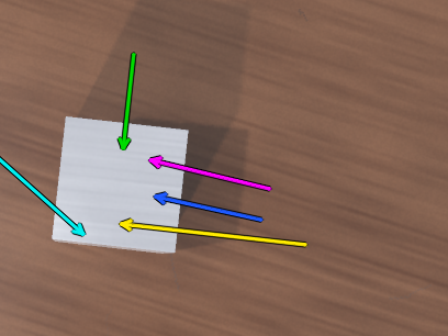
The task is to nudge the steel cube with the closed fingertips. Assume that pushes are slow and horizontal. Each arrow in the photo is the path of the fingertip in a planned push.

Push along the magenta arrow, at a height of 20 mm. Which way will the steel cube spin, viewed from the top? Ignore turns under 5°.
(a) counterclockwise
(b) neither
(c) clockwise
a
